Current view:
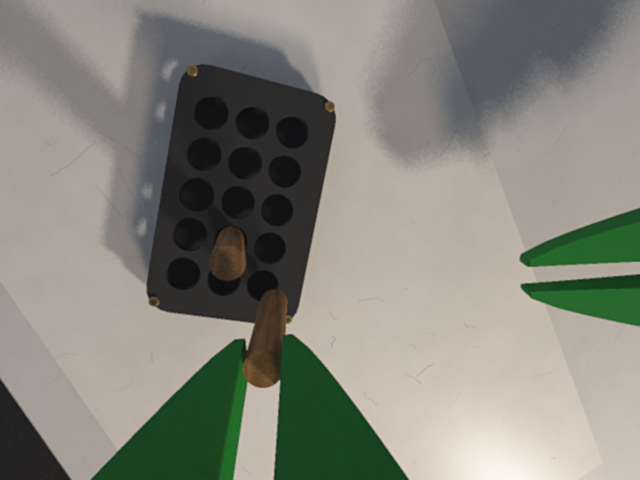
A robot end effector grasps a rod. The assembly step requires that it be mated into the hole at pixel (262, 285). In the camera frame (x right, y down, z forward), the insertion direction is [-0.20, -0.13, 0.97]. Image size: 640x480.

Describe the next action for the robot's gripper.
Tilt the rod's rear end 8 degrees to the right, pivoting on its tip. Shift the rod 3.7 mm to the left and 7.4 mm nearer to the camera. Then guide it straight in.

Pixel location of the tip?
(274, 302)

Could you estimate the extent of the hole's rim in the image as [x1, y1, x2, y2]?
[246, 270, 278, 301]

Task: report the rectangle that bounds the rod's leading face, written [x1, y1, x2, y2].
[261, 289, 287, 314]

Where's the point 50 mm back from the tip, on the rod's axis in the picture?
(268, 337)

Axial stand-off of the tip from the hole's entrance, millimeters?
Unclear when looking along the axis: about 7 to 31 mm. A look from the side would settle it.

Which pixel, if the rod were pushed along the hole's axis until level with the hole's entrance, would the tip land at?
(272, 295)

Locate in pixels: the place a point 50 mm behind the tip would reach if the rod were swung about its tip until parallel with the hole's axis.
(284, 335)
